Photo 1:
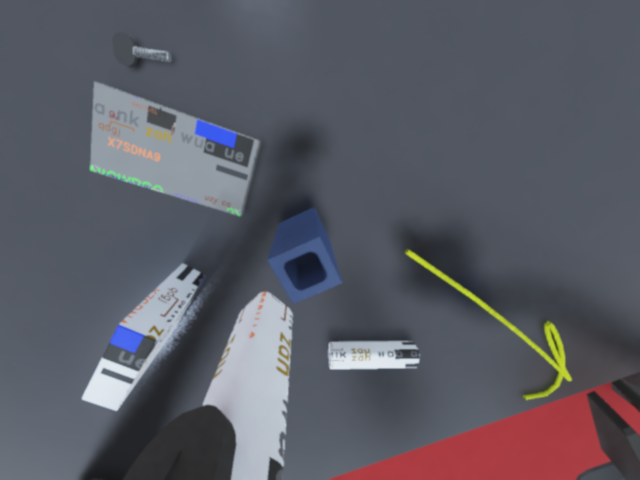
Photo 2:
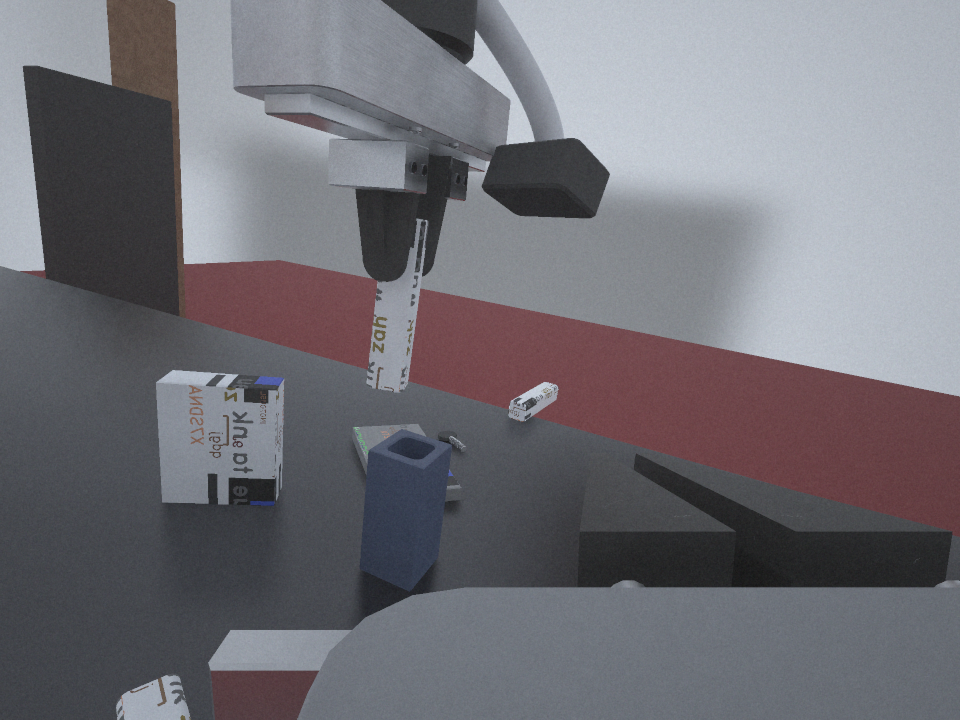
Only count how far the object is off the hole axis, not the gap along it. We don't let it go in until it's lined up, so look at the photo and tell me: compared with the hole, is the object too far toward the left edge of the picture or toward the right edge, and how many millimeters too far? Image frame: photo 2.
Toward the left edge, 14 mm
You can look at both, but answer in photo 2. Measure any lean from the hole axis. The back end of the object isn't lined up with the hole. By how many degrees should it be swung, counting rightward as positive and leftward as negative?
-2°
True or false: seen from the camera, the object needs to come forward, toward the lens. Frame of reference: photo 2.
True
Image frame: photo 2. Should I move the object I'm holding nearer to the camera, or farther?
I should move it nearer.
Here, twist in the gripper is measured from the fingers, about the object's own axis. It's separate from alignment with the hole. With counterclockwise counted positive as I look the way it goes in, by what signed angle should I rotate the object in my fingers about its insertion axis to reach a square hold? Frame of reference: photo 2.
-20°
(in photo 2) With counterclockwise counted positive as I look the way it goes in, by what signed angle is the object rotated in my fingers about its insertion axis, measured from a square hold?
20°
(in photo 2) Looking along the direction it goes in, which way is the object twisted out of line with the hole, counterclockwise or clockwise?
It's twisted 20° counterclockwise out of line.
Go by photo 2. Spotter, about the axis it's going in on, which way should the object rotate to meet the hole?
Clockwise
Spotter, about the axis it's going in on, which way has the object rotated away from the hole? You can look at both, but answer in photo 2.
Counterclockwise
